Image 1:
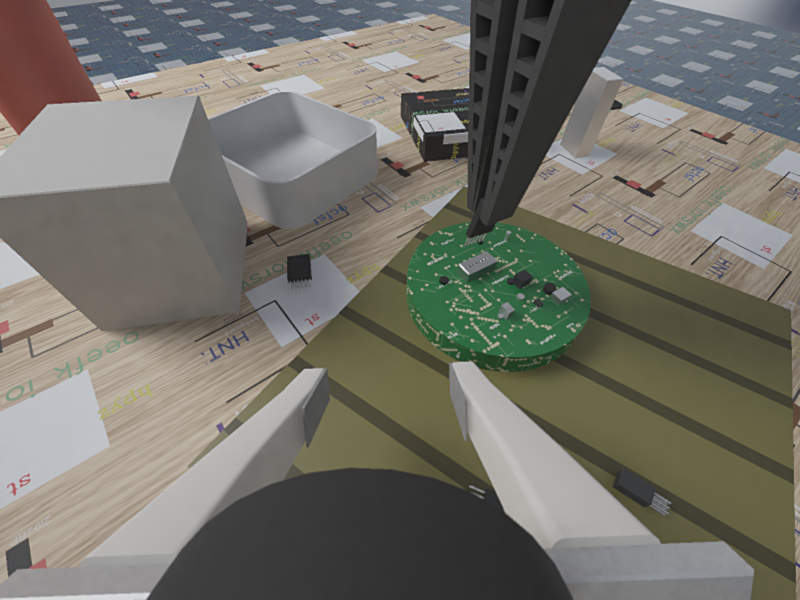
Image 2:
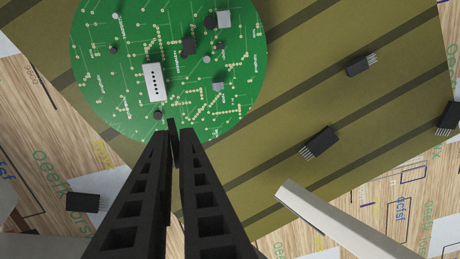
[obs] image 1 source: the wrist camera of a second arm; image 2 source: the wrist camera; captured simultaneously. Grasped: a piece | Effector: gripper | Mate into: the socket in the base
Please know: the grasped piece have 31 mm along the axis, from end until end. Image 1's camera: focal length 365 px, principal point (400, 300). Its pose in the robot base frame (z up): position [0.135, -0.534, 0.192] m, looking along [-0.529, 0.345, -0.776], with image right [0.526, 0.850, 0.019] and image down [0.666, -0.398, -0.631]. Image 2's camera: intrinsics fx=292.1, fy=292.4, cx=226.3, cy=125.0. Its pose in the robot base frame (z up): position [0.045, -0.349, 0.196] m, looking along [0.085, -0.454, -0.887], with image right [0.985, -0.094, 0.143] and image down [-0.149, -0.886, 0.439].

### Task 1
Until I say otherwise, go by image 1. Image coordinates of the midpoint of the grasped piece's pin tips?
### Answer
(474, 242)

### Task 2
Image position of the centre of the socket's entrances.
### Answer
(478, 262)

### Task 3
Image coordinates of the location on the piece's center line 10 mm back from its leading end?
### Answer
(480, 229)

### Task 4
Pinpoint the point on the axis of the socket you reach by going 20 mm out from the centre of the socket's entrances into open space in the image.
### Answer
(484, 238)

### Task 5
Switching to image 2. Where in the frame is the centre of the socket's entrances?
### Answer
(154, 83)

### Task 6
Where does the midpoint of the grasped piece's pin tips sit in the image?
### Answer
(171, 128)

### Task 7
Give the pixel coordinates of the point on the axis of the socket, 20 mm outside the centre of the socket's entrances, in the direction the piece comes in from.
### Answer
(152, 94)

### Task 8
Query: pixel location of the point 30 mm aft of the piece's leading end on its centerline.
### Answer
(176, 150)

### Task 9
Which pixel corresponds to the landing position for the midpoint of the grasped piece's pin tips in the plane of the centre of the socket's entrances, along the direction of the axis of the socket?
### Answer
(172, 106)

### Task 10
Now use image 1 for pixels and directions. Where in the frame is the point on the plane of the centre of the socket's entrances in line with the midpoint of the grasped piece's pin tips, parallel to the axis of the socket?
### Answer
(465, 279)

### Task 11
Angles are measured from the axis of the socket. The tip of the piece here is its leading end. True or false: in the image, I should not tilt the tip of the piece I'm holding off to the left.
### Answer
True

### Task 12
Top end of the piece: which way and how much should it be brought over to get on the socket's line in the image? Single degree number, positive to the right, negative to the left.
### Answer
-9.6°

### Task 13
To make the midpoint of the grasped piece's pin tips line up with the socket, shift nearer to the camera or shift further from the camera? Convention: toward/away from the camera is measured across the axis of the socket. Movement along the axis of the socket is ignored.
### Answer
Further

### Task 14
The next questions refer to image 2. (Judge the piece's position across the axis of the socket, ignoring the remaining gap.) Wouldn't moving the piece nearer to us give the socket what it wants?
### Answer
Yes
